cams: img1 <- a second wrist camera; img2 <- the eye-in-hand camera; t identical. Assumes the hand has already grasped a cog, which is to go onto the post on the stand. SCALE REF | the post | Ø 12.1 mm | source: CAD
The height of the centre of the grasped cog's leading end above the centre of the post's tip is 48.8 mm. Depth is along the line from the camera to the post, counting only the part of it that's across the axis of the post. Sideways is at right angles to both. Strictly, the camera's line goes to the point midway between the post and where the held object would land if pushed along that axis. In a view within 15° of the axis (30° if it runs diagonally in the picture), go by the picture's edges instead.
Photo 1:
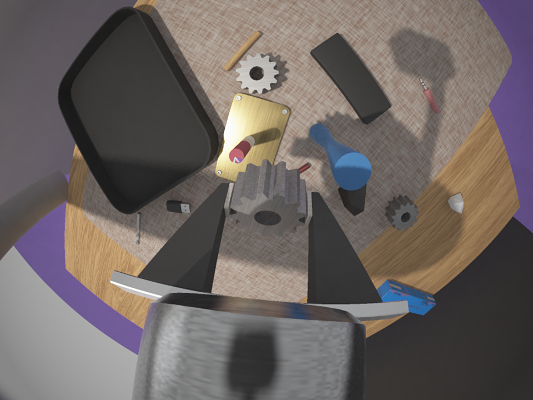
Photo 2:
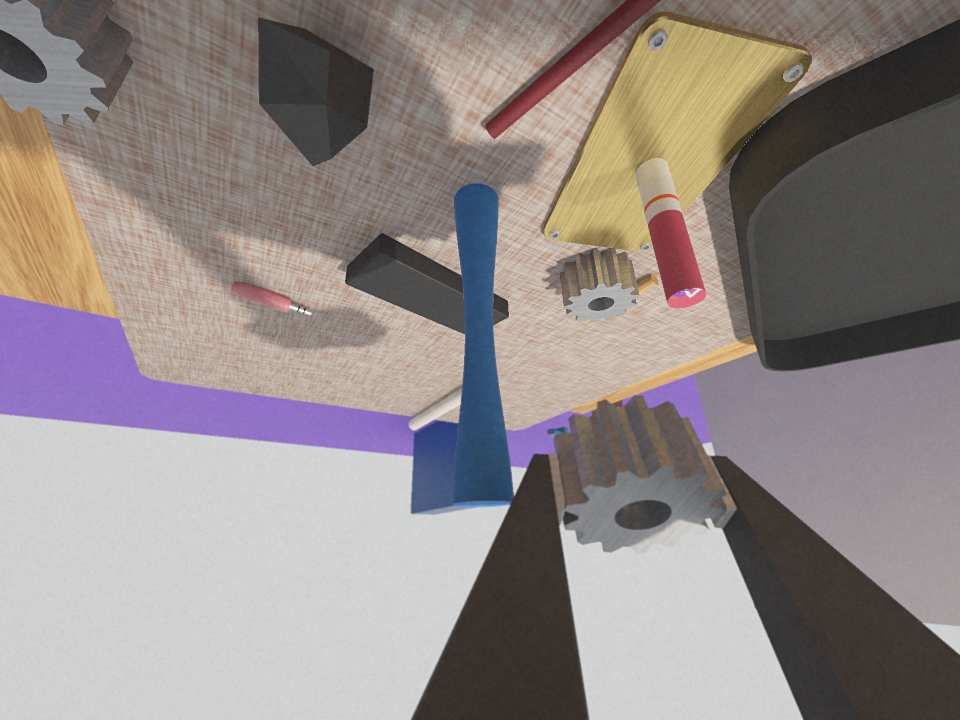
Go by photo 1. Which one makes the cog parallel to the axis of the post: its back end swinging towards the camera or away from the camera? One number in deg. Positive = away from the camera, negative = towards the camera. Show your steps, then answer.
Leading end at (270, 185)
20 mm back along its center line: (267, 215)
If it were straight, that would be at (267, 201)
The difference has a component of 14.5 px away from the camera
At about 1.83 px/mm, that's 14.5 / 1.83 = 7.9 mm
Its back end leans asin(7.9 / 20) = 23° that way, so its leading end points towards the camera
=> -23
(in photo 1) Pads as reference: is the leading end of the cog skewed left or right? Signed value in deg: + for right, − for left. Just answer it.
0
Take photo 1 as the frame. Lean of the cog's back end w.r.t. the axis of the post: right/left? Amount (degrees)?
right, 11°
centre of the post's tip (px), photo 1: (236, 156)
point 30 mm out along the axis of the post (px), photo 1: (226, 167)
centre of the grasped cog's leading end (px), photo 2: (620, 444)
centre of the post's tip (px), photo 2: (686, 298)
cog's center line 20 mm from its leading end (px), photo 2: (640, 507)
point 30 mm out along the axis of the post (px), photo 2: (709, 381)
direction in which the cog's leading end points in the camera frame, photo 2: [0.02, -0.63, 0.78]
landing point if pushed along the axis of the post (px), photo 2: (596, 299)
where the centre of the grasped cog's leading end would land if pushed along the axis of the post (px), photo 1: (275, 161)
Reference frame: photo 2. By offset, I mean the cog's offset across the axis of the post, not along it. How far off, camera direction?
13.6 mm too close to the camera.
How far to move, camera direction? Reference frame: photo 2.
13.6 mm away from the camera.
